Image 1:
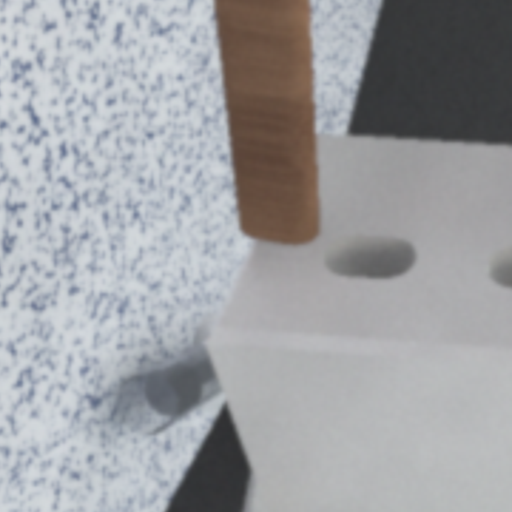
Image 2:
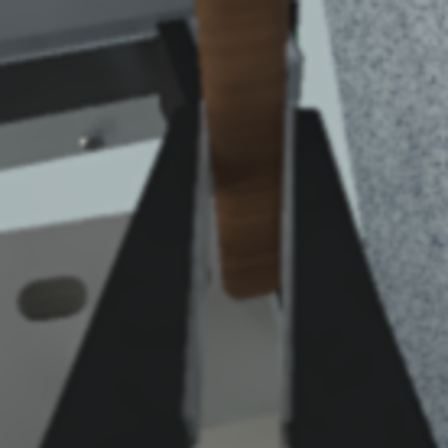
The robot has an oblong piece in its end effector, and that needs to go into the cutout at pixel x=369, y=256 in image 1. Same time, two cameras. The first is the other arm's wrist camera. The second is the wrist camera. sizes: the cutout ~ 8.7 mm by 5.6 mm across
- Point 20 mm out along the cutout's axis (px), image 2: (181, 194)

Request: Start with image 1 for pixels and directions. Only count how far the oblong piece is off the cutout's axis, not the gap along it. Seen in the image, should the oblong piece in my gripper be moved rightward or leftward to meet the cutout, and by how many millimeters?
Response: Rightward, 7.4 mm

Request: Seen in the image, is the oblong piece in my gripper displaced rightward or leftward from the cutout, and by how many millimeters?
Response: Leftward, 7.4 mm

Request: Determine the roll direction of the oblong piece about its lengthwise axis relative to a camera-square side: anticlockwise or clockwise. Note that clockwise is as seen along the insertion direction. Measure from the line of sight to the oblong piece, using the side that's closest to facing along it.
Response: Clockwise
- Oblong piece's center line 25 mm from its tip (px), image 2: (248, 193)

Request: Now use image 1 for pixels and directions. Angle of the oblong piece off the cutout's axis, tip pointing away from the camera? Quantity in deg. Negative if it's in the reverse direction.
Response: -1

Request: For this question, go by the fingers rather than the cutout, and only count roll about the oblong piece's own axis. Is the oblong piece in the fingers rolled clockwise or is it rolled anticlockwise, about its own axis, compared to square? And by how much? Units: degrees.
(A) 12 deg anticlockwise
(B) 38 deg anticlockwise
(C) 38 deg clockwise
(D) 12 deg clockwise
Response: A
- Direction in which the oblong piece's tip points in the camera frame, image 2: [-0.01, 0.53, 0.85]
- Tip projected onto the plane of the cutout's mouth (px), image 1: (281, 232)
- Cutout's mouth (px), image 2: (176, 277)
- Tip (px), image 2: (252, 280)

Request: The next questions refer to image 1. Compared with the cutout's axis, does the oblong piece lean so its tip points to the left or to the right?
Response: Left

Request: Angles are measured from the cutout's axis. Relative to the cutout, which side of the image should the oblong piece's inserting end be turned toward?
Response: Right
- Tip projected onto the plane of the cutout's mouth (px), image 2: (251, 282)

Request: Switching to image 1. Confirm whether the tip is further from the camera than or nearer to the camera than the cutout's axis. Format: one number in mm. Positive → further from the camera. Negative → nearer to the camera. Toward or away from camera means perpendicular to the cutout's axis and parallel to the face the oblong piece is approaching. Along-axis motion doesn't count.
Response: 5.8

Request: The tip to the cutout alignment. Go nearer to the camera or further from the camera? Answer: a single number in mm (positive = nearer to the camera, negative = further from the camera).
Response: 5.8
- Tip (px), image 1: (279, 227)
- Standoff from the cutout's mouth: 0.6 mm
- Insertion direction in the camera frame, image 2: [-0.10, 0.61, 0.79]

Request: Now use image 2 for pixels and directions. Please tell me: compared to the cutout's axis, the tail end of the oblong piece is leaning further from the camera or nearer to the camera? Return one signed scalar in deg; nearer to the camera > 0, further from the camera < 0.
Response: 6

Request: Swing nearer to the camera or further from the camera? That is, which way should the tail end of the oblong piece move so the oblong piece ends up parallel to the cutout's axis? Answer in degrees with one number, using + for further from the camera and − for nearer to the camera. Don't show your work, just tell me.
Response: 6
